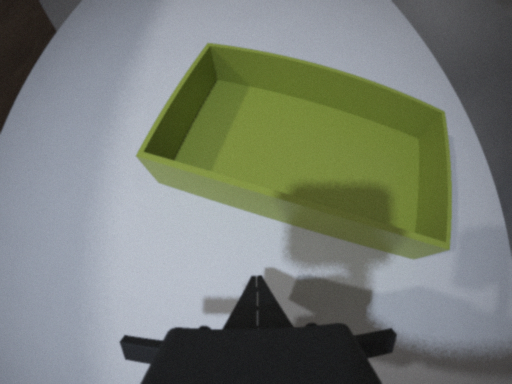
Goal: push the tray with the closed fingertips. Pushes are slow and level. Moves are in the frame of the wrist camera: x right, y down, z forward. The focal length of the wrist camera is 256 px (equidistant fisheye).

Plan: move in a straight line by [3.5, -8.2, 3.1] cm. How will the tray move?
It slides along with almost no turn.
